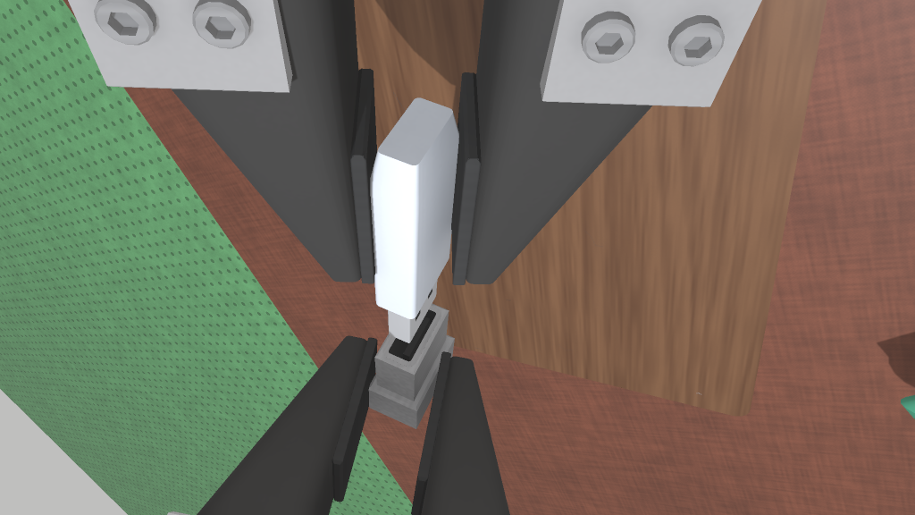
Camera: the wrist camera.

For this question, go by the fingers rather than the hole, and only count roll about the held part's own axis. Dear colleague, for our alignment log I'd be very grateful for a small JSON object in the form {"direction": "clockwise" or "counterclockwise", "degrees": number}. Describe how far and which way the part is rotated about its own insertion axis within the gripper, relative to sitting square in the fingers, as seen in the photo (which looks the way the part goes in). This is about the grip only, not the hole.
{"direction": "clockwise", "degrees": 25}
